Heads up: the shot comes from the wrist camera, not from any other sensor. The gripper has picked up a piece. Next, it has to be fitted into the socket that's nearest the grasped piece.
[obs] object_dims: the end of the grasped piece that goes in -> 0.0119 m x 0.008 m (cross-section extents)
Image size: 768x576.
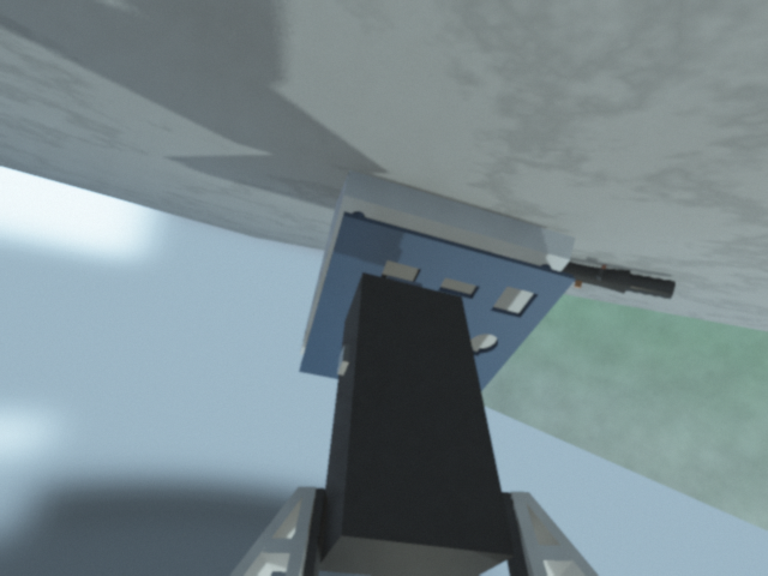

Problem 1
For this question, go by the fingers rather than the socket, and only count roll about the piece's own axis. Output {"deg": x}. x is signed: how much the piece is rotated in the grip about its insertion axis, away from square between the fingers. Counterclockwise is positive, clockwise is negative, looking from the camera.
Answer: {"deg": -18}

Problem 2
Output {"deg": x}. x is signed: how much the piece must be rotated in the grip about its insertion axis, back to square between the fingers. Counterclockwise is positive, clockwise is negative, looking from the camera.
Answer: {"deg": 18}

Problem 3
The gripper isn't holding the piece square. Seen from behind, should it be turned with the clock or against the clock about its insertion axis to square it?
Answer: It should be turned against the clock.
